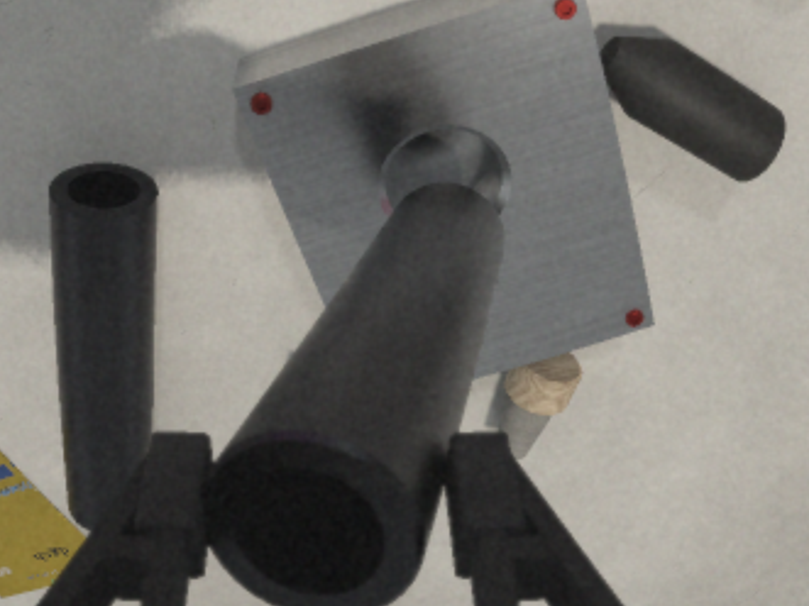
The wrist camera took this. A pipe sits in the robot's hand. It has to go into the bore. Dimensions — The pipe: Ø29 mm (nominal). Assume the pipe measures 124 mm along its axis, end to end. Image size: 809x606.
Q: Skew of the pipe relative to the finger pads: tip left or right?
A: Right
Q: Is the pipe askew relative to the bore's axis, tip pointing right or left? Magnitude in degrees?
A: Right, 11°
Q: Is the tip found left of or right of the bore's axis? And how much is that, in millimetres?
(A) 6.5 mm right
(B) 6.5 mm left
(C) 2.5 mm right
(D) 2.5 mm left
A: D
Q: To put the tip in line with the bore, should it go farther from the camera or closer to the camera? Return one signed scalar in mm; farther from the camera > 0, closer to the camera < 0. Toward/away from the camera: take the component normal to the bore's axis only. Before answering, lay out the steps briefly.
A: Tip at (445, 240), bore at (445, 185)
Gap along the axis ≈ 13.1 mm
Pushed straight in, it lands at (440, 212)
Its miss has a component of 24.8 px farther from the camera
Scale that way ≈ 3.4 px/mm
Offset = 24.8 / 3.4 = 7.3 mm
Answer: -7.3
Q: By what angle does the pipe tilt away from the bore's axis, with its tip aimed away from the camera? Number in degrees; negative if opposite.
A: 18
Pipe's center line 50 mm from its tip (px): (411, 316)
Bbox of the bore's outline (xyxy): [385, 132, 503, 236]
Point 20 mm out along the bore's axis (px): (454, 228)
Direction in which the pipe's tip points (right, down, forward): [0.25, -0.17, 0.95]
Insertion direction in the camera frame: [0.00, -0.43, 0.90]
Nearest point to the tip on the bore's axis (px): (450, 212)
